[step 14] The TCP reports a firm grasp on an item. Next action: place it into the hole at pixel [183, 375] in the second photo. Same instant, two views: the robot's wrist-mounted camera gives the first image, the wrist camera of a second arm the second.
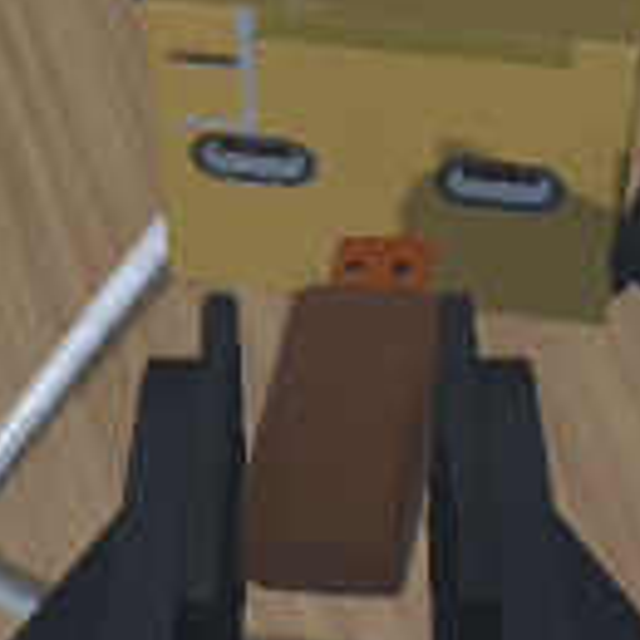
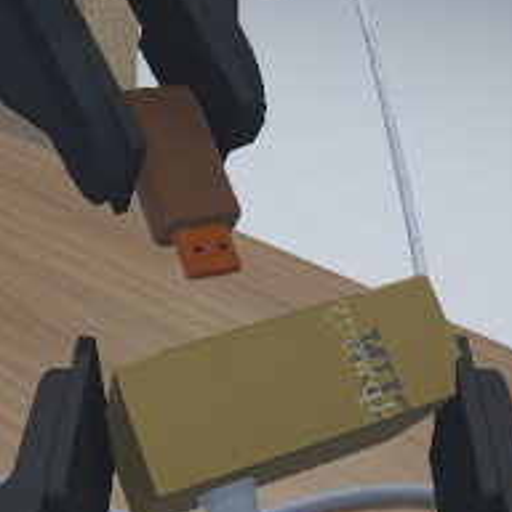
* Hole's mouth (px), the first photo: (499, 185)
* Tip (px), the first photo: (387, 244)
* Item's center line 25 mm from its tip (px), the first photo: (330, 511)
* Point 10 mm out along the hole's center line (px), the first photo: (488, 268)
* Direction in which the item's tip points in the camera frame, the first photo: [0.20, -0.74, 0.64]
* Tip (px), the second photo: (215, 273)
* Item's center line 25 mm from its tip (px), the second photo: (160, 127)
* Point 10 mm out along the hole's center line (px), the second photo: (159, 307)
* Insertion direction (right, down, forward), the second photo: [0.35, 0.89, -0.27]
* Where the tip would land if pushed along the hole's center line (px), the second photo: (244, 351)
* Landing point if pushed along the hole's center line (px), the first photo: (406, 149)
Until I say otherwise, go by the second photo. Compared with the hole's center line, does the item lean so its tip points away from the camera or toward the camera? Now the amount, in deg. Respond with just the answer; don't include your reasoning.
Toward, 5.4°
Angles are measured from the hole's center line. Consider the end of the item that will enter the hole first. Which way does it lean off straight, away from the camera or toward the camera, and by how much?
Toward the camera, 5.4°
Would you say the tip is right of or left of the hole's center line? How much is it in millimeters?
Right, 9 mm
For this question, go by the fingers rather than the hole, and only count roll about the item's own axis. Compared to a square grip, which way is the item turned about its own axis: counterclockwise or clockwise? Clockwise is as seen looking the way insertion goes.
Counterclockwise
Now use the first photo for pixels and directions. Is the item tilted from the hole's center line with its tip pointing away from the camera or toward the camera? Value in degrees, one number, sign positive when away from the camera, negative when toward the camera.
-5.3
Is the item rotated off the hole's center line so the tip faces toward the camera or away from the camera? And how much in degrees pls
Toward, 5.3°
